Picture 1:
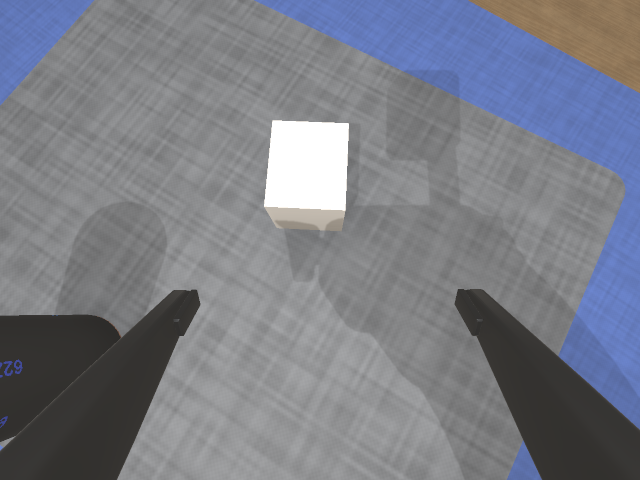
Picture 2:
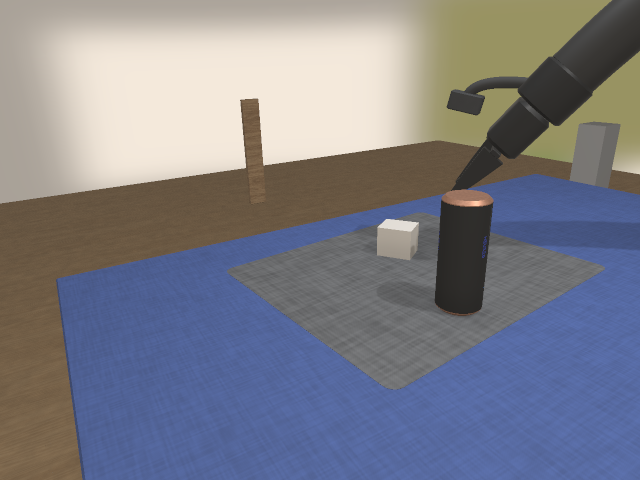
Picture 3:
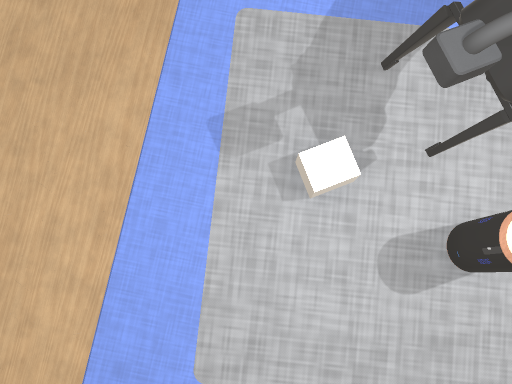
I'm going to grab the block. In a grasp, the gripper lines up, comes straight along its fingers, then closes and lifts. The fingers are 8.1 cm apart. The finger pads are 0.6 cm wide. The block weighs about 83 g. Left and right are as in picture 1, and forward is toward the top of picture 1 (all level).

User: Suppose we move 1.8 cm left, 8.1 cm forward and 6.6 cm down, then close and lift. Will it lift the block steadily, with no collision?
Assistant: Yes

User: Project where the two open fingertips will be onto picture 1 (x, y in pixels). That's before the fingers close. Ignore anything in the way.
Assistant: [224, 160] and [365, 158]
